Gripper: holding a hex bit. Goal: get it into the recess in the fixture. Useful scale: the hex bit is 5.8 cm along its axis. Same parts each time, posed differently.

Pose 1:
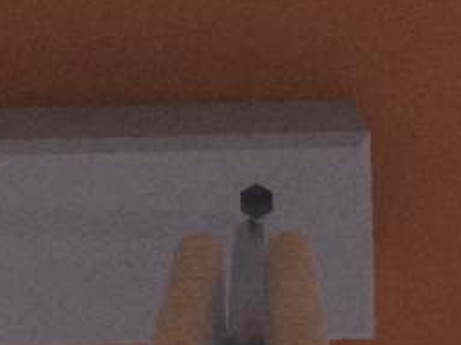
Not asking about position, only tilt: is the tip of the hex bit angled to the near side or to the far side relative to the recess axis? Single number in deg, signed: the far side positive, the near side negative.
0

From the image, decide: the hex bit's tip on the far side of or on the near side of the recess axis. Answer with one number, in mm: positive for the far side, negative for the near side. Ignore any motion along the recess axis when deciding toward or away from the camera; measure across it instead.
3.9
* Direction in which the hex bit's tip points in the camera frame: [-0.01, 0.01, 1.00]
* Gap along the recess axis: 2.7 mm

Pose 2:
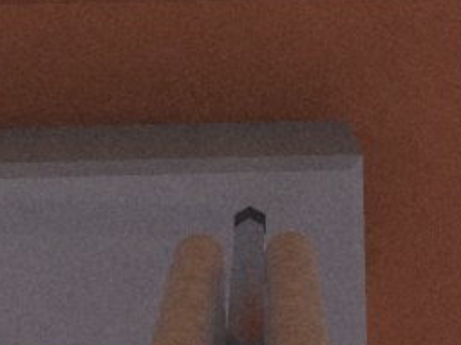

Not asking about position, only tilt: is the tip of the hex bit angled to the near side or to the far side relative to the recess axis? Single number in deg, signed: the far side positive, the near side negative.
0

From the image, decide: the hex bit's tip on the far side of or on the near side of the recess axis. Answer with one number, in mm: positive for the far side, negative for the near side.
0.0
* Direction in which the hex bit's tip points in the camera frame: [-0.01, 0.01, 1.00]
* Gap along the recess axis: 4.6 mm

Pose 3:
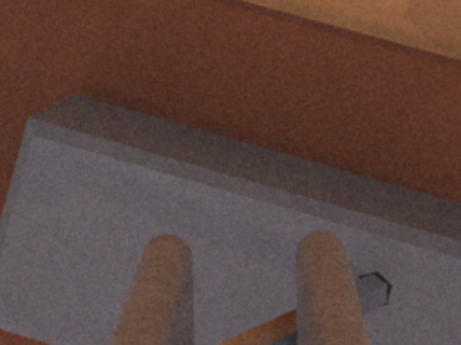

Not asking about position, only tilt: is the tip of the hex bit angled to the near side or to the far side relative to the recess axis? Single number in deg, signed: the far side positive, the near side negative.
12

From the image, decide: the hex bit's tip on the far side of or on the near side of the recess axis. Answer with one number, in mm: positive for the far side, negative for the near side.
-0.1
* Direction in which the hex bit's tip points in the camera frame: [0.37, 0.21, 0.91]
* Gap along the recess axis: 0.9 mm

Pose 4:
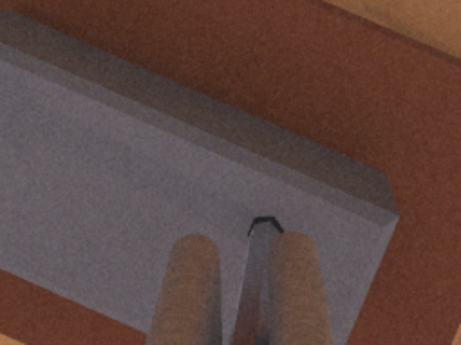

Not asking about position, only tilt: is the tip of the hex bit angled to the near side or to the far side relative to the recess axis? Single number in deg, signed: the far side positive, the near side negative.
0

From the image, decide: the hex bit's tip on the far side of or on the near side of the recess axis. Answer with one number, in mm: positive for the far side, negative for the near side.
0.3
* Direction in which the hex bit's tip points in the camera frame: [0.04, 0.02, 1.00]
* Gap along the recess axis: 1.0 mm

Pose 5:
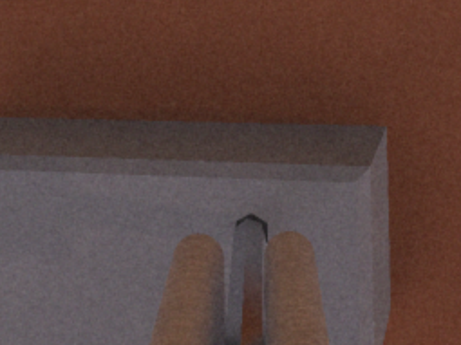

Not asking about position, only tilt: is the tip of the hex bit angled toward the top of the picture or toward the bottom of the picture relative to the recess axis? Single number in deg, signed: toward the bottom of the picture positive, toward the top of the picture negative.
1

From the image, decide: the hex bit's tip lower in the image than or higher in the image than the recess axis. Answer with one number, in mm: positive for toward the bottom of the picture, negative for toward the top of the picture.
0.1
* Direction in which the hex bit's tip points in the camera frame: [-0.01, 0.01, 1.00]
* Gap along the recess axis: 0.8 mm

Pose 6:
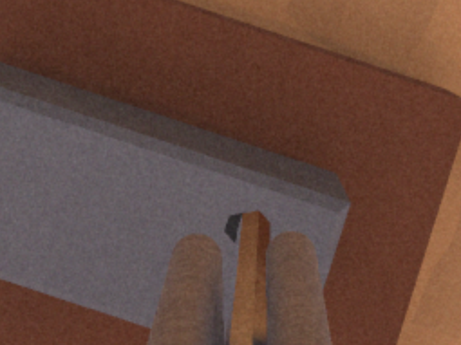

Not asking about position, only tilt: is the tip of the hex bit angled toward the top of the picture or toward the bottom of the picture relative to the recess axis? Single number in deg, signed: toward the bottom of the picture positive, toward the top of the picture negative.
-5

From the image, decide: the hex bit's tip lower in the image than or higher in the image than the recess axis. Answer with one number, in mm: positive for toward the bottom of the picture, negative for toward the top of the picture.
-7.0
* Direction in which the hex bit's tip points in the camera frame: [0.01, -0.03, 1.00]

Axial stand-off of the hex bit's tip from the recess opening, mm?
Hard to tell when looking along the axis: probably 19 to 37 mm. A look from the side would help.

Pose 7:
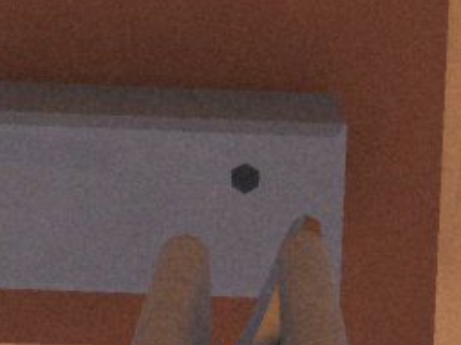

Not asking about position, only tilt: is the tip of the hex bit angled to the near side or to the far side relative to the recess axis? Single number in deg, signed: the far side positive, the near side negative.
1
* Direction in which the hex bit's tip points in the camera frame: [0.17, -0.01, 0.99]
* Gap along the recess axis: 26.0 mm

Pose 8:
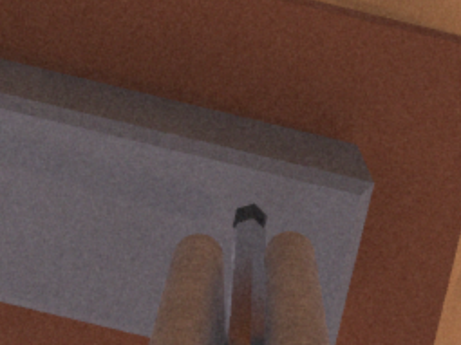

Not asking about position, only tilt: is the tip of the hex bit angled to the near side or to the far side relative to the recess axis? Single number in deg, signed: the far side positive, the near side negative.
0

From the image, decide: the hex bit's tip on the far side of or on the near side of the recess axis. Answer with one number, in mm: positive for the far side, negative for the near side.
0.0
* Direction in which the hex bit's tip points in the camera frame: [-0.01, 0.01, 1.00]
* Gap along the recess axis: 6.0 mm
